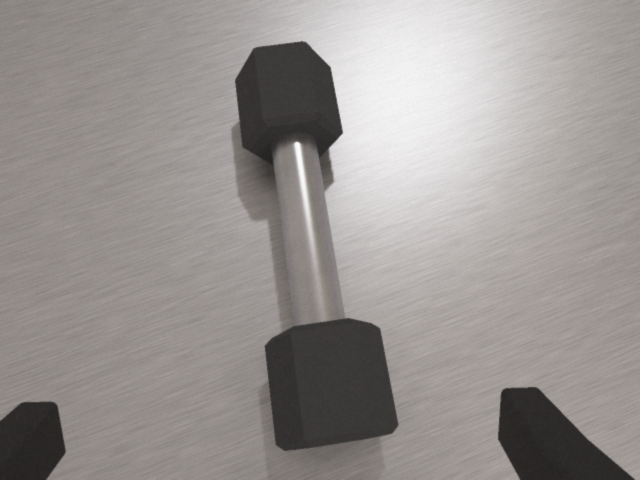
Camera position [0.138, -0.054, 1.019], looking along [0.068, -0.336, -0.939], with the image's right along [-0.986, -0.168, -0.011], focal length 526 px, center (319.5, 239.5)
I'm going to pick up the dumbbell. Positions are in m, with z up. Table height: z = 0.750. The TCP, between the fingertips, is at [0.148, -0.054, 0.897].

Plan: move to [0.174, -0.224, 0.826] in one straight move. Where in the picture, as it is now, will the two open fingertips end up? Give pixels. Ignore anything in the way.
[205, 31] and [415, 25]

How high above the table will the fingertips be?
0.076 m

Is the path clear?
Yes.
